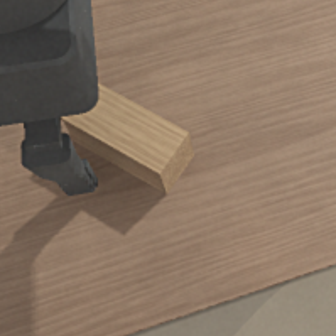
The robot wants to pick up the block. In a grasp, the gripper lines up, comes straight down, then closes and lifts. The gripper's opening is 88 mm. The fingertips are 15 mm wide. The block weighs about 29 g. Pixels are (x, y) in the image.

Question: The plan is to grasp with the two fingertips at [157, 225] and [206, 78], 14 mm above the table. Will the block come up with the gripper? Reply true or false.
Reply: true
